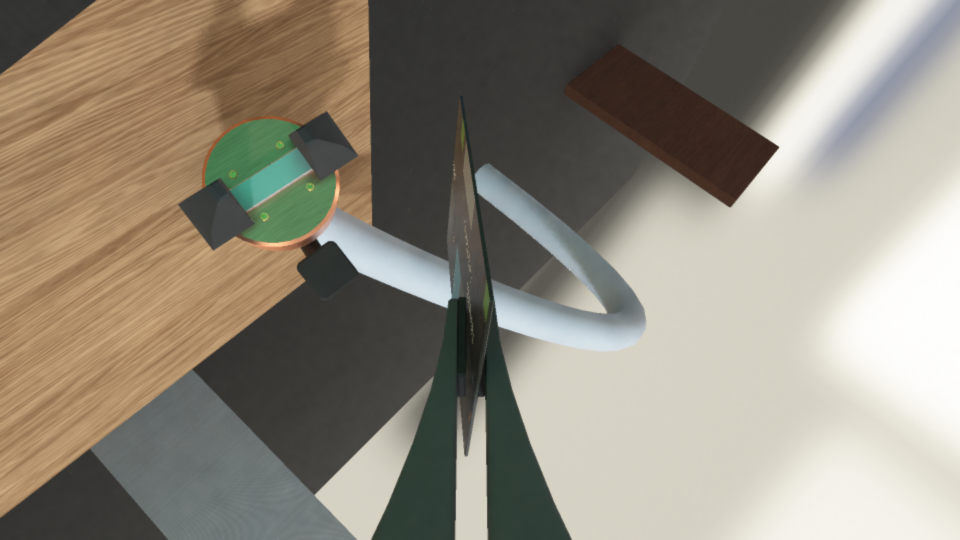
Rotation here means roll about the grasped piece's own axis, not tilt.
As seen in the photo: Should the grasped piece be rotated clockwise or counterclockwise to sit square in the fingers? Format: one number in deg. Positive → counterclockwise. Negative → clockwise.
6

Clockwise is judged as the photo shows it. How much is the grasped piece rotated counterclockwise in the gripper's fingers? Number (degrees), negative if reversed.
-6

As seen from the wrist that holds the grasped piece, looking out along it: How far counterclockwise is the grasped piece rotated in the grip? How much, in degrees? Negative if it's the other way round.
-6
